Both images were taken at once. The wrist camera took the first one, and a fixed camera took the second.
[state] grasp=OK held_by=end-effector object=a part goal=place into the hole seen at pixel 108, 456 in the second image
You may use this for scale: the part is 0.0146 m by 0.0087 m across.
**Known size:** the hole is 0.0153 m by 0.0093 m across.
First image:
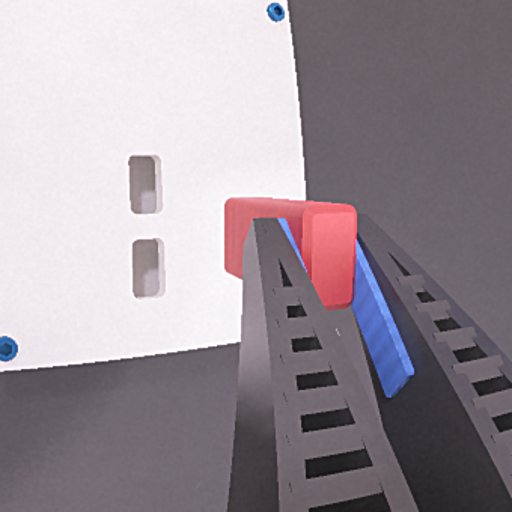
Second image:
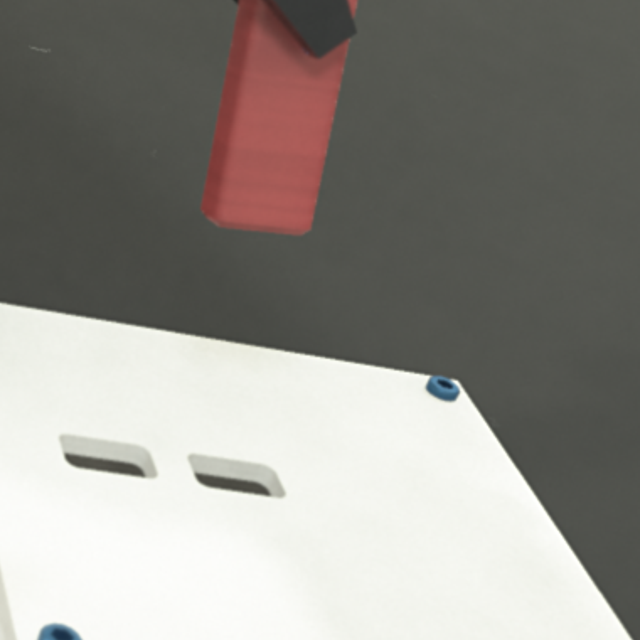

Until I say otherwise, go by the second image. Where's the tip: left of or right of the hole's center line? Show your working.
Tip at [253, 226], hole at [108, 456]
Gap along the axis ≈ 42.3 mm
Pushed straight in, it lands at [160, 463]
Its miss has a component of 51.5 px right
Scale that way ≈ 6.53 px/mm
Offset = 51.5 / 6.53 = 7.9 mm
Final answer: right
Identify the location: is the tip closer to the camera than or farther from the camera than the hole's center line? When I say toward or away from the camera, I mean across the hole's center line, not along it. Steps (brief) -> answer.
The second image: tip at [253, 226], hole at [108, 456]
The first image: tip at [243, 234], hole at [148, 268]
Let g be the gap along the axis, d the offset away from the second image's camera, and s the offset to the right in the second image
s ≈ 7.9 mm
In the second image it looks 38.1 mm out along the axis: 0.86 g + 0.51 d - 0.01 s = 38.1
In the first image it looks 17.2 mm out along the axis: 0.44 g - 0.87 d + 0.2 s = 17.2
Solving: g = 42.3 mm, d = 3.5 mm
Final answer: farther
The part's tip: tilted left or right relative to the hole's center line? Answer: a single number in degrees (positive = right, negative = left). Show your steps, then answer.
Tip at [253, 226]
20 mm back along its center line: [280, 86]
If it were straight, that would be at [303, 99]
The difference has a component of 25.4 px left
At about 7.29 px/mm, that's 25.4 / 7.29 = 3.5 mm
Its back end leans asin(3.5 / 20) = 10° that way, so its tip points right
Final answer: 10
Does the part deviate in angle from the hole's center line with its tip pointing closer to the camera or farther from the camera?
closer
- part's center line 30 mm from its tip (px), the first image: [313, 254]
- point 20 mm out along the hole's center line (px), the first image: [188, 273]
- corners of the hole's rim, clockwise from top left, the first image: [131, 239], [164, 237], [165, 297], [132, 300]
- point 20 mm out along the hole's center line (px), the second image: [148, 347]
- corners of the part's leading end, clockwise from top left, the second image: [205, 216], [287, 225], [303, 235], [219, 227]
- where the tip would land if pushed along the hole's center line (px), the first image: [147, 234]
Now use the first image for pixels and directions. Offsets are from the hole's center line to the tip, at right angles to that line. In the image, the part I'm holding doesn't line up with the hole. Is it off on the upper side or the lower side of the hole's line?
upper
